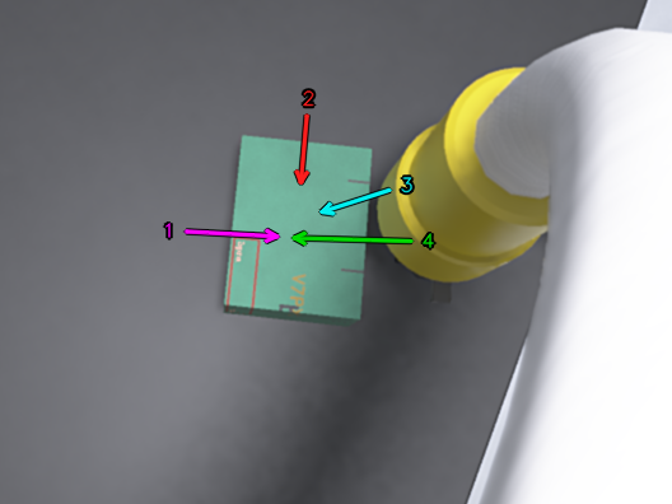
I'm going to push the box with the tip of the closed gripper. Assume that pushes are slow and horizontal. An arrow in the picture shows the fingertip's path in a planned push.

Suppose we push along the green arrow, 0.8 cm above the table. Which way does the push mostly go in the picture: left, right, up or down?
left

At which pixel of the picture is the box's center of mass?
(296, 232)

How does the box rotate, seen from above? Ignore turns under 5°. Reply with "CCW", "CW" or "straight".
straight
